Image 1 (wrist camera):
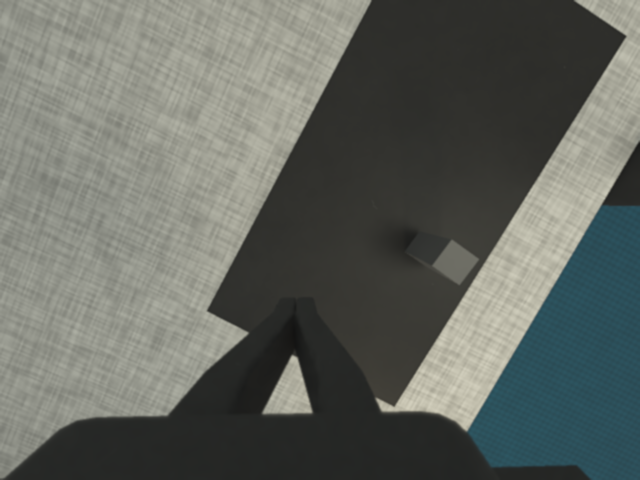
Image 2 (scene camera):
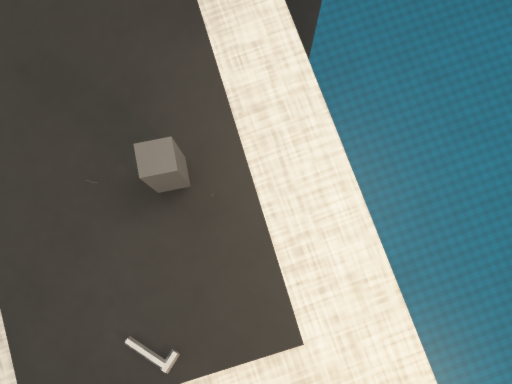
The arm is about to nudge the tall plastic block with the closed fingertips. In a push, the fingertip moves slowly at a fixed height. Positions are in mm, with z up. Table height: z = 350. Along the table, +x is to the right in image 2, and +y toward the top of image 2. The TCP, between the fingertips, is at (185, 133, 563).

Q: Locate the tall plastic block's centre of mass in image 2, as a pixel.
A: (164, 166)
